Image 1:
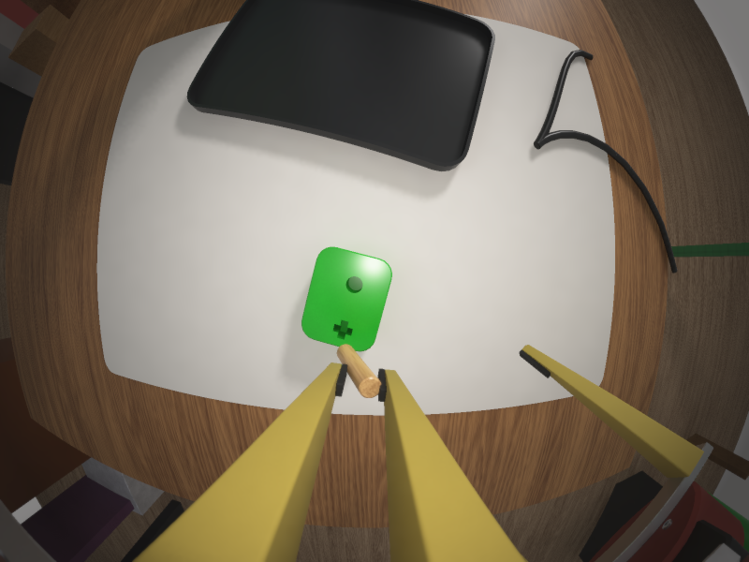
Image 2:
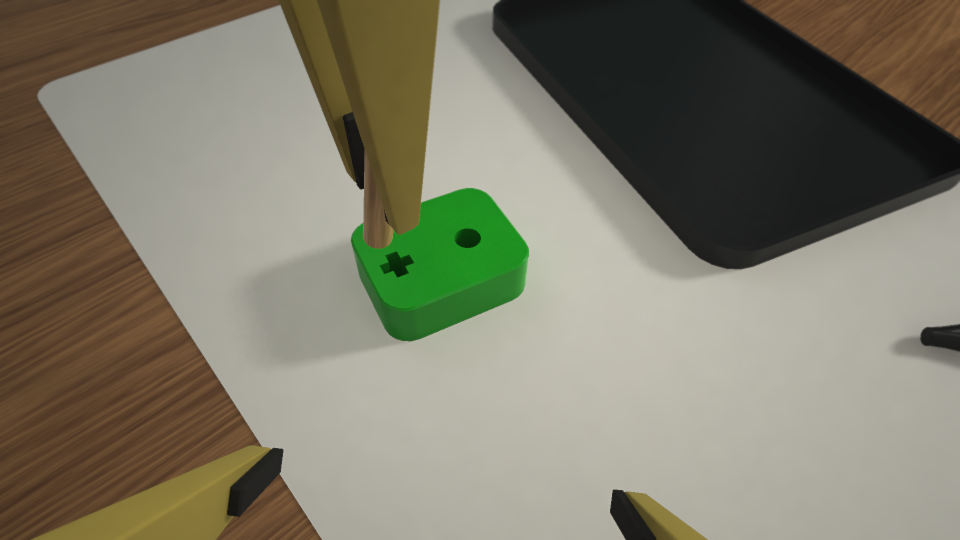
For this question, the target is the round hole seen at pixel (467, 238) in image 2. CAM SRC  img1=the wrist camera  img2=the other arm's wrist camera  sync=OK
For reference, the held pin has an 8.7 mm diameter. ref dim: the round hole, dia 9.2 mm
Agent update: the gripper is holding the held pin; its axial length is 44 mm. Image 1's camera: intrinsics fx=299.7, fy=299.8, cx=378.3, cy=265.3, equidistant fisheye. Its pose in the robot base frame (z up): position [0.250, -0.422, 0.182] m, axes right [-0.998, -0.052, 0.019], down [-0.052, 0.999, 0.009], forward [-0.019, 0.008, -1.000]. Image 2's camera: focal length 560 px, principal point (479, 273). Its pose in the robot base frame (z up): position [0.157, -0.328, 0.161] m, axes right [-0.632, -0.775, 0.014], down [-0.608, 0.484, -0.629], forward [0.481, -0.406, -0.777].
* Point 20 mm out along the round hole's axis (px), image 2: (467, 195)
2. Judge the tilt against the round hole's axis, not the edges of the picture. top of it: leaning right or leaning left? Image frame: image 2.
right
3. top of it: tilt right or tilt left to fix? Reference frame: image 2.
left
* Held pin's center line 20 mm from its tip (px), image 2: (380, 200)
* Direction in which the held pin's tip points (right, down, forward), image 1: [-0.32, -0.03, 0.95]
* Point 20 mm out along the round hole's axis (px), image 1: (351, 287)
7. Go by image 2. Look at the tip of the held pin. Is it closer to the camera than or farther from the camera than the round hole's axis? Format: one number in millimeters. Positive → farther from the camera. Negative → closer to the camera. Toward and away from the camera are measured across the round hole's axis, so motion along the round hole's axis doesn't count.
-15.5
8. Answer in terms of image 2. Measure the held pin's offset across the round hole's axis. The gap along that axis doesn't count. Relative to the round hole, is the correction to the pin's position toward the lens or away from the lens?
Away from the lens
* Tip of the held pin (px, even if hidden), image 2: (377, 236)
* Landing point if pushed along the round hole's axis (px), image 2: (386, 280)
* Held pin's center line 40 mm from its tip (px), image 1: (367, 384)
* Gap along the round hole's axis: 20.7 mm
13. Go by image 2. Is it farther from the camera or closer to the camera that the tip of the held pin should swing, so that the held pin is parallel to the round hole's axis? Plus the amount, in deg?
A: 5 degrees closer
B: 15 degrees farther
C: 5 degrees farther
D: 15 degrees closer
D
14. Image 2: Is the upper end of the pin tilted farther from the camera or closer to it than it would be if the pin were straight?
closer
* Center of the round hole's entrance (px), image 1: (354, 284)
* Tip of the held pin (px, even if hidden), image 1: (345, 352)
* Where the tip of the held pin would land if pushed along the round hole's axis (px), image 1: (348, 341)
